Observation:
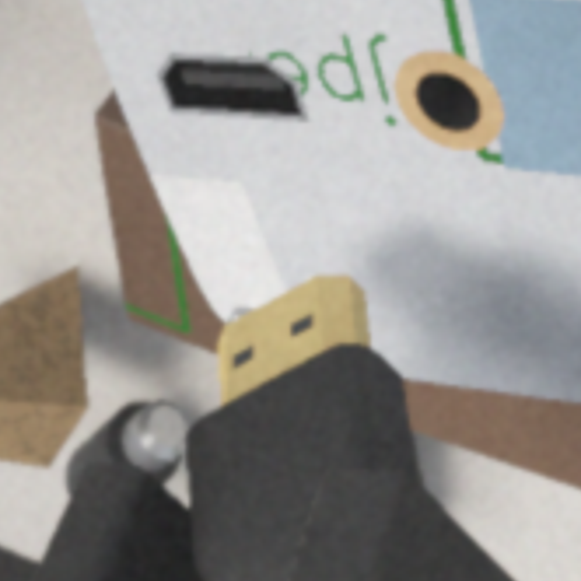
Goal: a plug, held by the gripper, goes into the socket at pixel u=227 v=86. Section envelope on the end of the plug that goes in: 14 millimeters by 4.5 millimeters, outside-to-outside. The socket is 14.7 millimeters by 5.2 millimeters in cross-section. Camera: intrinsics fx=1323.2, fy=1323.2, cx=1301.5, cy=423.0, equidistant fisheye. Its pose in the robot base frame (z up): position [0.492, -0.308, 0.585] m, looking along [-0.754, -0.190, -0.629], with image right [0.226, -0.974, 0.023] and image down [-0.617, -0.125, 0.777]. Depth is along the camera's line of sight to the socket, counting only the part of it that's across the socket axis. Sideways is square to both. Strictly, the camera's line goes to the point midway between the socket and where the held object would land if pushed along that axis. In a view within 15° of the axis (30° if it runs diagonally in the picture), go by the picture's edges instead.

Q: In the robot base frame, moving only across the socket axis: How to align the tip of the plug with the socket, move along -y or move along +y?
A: +y
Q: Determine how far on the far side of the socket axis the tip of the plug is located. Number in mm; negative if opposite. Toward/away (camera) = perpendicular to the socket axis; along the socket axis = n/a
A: 4
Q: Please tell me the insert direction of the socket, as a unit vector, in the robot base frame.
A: [0.00, 0.00, -1.00]
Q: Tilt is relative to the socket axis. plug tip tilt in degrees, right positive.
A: -27
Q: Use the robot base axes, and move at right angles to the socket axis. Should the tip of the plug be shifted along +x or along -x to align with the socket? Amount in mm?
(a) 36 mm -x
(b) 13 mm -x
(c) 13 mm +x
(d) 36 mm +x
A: c
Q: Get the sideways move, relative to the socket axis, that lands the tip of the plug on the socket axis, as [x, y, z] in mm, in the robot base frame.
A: [13.3, 8.0, 0.0]
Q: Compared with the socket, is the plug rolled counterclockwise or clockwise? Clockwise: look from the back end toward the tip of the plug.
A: Counterclockwise
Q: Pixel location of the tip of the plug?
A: (284,311)
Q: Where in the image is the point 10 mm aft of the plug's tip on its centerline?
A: (292,415)
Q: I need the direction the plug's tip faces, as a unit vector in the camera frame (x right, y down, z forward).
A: [-0.45, -0.83, 0.34]
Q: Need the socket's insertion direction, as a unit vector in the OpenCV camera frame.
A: [-0.02, -0.78, 0.63]
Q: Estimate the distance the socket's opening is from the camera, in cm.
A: 12.0 cm
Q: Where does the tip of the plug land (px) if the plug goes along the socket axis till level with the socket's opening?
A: (341,213)
